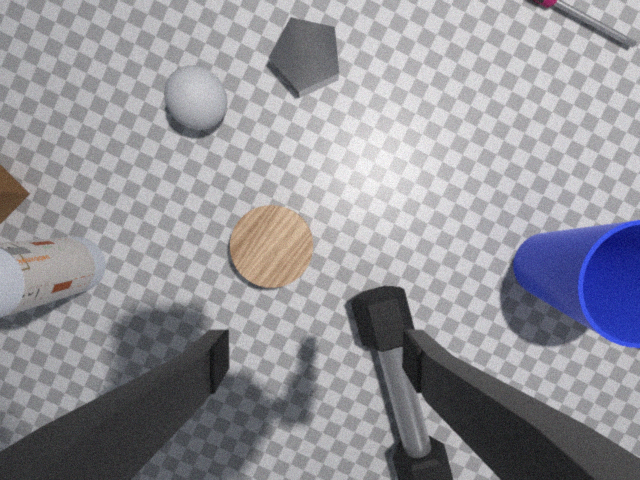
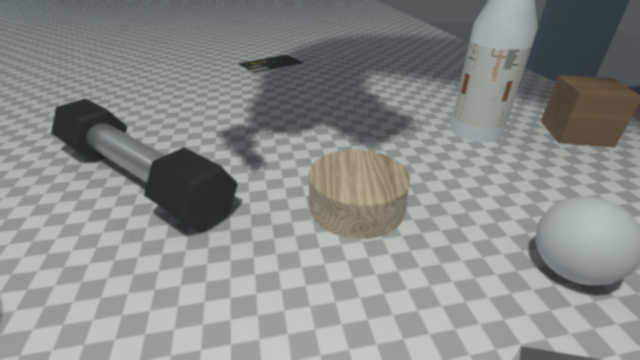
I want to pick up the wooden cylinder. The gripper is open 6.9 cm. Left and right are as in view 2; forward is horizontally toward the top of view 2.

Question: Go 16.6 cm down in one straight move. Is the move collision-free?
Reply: No
